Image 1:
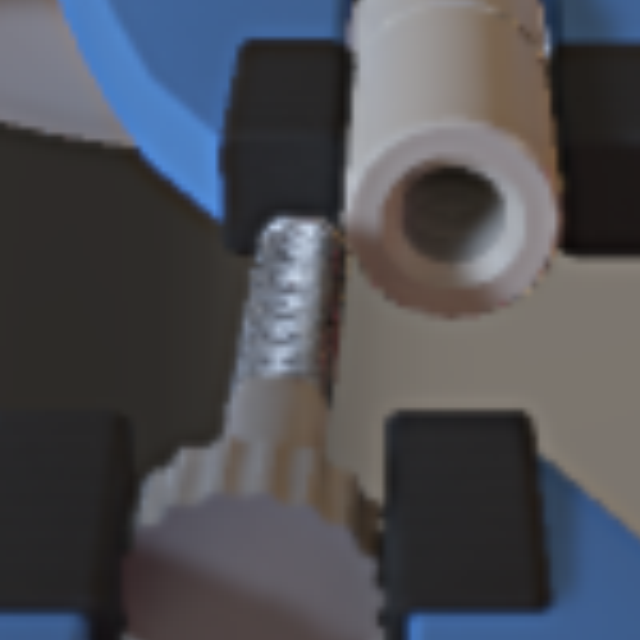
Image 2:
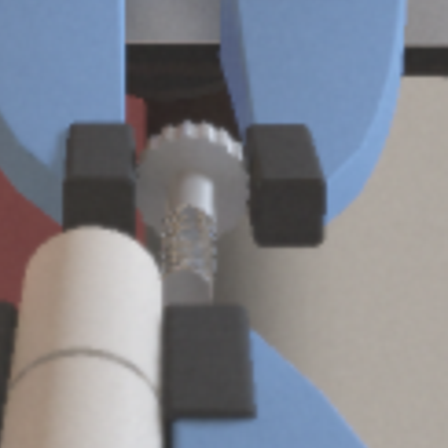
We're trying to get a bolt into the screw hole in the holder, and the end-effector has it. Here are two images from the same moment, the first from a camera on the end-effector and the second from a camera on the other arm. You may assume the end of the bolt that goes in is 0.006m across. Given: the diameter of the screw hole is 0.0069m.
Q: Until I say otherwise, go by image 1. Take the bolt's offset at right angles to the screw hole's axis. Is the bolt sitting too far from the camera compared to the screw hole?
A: Yes

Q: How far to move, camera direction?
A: 2.1 mm toward the camera.
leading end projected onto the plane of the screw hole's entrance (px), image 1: (304, 245)

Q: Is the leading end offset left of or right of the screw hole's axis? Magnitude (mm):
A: left, 9.4 mm

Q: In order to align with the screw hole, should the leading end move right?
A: yes
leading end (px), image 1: (303, 253)

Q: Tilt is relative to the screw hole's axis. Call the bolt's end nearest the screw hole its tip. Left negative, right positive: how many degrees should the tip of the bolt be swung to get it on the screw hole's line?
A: -2°

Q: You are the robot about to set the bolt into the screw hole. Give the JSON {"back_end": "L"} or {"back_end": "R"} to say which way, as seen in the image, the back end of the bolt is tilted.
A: {"back_end": "L"}
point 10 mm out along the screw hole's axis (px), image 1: (453, 288)
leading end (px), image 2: (184, 293)
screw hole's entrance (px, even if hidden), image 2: (92, 284)
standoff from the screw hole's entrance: 1.2 mm
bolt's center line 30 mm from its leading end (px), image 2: (191, 191)
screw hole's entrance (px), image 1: (452, 222)

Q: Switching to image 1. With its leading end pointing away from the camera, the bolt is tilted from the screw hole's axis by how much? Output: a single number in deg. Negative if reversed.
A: -7

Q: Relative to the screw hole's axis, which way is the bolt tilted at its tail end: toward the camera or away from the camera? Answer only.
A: away
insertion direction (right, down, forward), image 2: [0.02, 0.32, -0.95]
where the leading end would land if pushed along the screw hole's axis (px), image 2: (185, 299)
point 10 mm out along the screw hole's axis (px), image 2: (96, 236)
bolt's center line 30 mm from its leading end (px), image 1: (259, 537)
